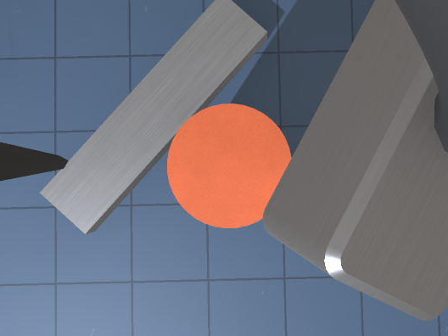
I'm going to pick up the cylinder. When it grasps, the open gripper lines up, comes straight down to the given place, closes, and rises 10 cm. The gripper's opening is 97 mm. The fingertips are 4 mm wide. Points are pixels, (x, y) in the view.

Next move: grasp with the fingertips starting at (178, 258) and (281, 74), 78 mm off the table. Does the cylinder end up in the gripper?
Yes
